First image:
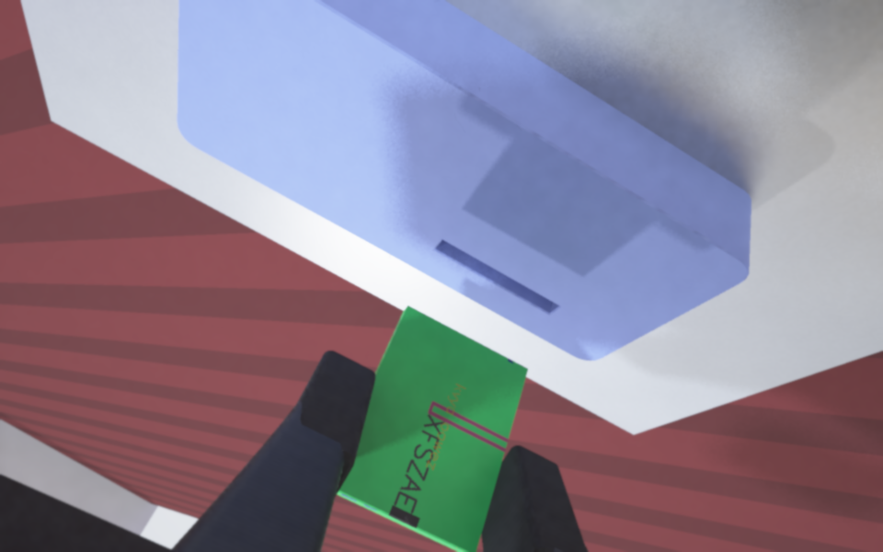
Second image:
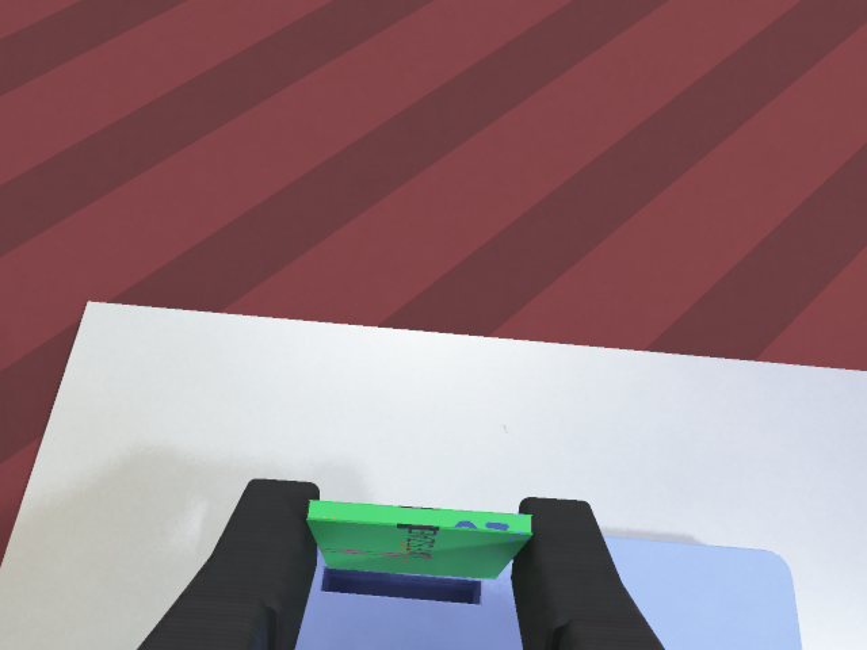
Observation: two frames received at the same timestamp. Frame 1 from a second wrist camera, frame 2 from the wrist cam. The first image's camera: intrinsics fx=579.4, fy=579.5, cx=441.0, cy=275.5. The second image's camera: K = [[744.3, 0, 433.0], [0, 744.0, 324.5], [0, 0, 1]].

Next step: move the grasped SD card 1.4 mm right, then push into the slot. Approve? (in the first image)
Yes. It's already straight, so go ahead.
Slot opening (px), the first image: [497, 278]
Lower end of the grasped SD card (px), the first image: [466, 339]
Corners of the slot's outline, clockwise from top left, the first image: [442, 240], [559, 306], [549, 314], [434, 249]
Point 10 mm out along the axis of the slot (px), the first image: [482, 321]
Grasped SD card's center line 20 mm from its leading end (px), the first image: [427, 444]
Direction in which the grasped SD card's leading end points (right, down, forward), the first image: [0.33, -0.76, 0.56]
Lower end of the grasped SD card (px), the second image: [412, 566]
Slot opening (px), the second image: [401, 585]
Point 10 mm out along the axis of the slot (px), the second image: [402, 576]
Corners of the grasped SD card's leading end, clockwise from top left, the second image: [330, 553], [495, 564], [495, 579], [328, 568]
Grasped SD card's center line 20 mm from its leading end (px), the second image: [416, 539]
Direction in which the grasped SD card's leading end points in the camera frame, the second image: [-0.05, 0.45, 0.89]
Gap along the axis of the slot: 14.2 mm
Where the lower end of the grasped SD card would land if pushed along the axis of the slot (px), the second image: [410, 581]
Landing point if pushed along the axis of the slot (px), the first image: [489, 277]

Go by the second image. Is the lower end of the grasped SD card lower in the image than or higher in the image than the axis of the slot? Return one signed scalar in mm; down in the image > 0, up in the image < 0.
-0.7

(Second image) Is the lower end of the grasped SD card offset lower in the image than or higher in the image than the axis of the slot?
Higher
